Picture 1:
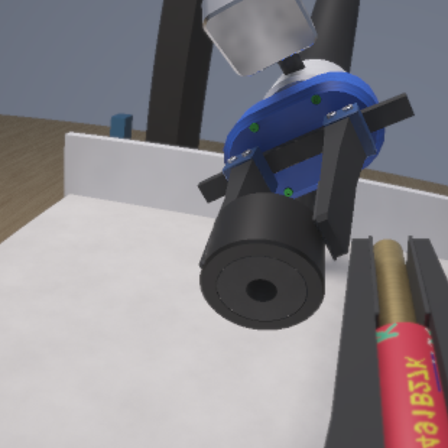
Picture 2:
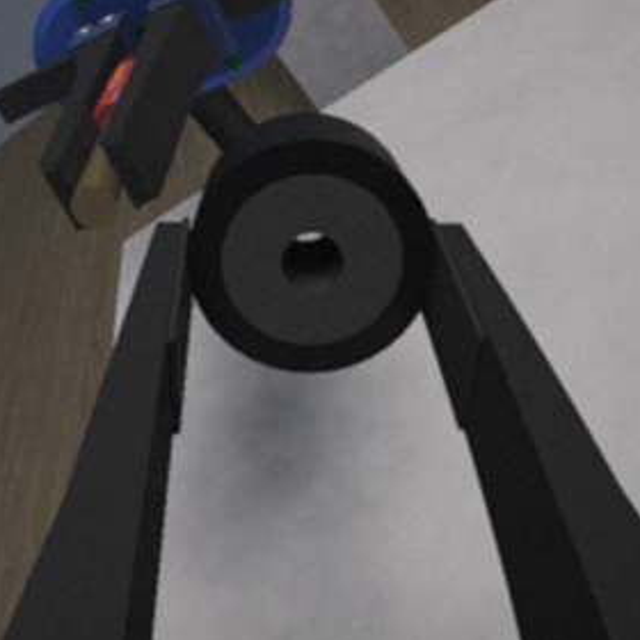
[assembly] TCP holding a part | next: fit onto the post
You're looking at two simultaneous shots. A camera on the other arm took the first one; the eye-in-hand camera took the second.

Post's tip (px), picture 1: [386, 253]
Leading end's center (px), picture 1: [261, 290]
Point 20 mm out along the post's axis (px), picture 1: [381, 218]
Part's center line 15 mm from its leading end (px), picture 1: [266, 255]
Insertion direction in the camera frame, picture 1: [0.00, 0.51, -0.86]
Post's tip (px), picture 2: [94, 207]
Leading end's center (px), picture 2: [305, 215]
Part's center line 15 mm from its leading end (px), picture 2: [310, 246]
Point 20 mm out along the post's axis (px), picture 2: [72, 268]
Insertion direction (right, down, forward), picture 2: [0.04, -0.51, 0.86]
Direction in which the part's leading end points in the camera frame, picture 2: [0.08, -0.34, 0.94]
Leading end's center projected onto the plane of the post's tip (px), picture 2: [304, 204]
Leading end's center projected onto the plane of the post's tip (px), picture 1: [259, 299]

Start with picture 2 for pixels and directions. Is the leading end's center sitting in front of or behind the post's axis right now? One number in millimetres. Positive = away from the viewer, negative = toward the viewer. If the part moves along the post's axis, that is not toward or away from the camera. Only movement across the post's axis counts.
-4.9

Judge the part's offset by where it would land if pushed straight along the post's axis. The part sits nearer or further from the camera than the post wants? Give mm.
Nearer, 4.9 mm.

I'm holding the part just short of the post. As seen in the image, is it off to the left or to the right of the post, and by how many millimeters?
To the right, 35.7 mm

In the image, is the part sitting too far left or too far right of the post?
Right

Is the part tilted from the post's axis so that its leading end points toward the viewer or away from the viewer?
Away

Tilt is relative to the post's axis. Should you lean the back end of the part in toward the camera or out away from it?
away

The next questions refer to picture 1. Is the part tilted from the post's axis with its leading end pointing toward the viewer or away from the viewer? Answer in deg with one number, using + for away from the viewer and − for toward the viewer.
10.1
